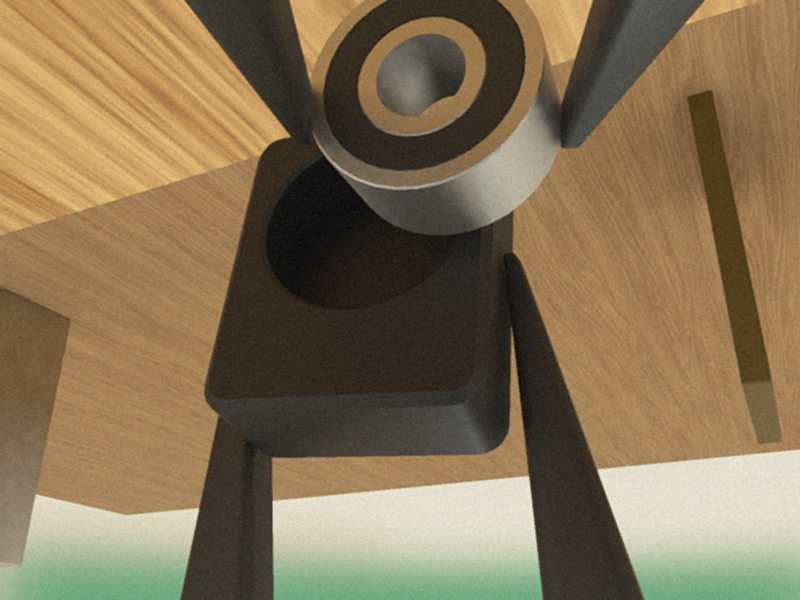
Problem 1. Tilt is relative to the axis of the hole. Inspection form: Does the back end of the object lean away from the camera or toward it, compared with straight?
The back end leans 12° toward the camera.
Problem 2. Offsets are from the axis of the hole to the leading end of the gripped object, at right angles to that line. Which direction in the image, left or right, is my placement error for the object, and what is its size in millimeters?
Right, 21 mm
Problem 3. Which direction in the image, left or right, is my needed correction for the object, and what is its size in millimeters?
Left, 21 mm
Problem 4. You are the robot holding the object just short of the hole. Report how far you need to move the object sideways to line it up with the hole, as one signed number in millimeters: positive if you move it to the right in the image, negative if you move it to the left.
-21 mm
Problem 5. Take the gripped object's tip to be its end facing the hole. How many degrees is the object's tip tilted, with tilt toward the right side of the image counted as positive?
7°
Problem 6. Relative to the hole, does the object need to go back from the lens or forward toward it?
Forward toward the lens, 2 mm.
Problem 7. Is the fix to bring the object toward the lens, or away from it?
Toward the lens, 2 mm.
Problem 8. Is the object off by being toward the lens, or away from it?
Away from the lens, 2 mm.
